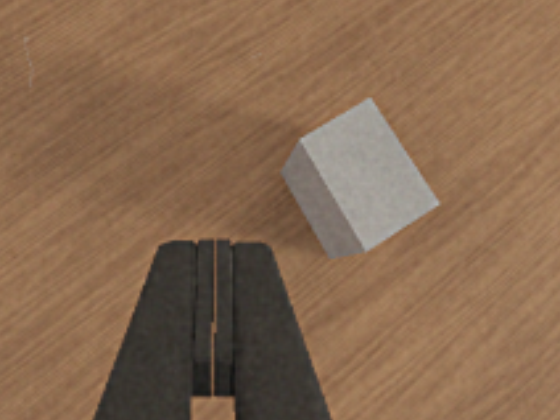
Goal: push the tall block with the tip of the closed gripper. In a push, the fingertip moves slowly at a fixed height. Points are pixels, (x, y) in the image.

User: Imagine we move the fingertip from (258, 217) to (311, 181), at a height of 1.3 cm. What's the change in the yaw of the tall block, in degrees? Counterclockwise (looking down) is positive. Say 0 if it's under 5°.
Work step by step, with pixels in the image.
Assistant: In the image, it goes mostly right.
The center of mass is at (348, 185). Projected to the push's height, it's at (338, 192).
The push's line passes above the center of mass.
Pushing right, above the center of mass, turns it clockwise.
Answer: -14
